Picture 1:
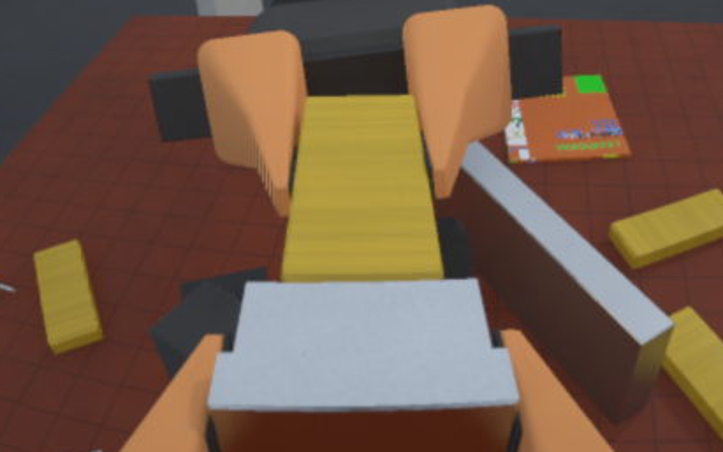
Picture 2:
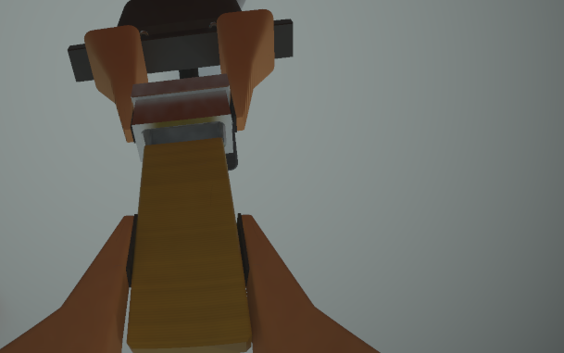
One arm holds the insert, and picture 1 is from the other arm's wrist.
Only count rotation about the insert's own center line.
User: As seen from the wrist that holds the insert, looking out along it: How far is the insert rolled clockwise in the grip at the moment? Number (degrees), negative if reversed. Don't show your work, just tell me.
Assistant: -6
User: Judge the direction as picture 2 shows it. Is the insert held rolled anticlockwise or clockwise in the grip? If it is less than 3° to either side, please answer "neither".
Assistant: Anticlockwise
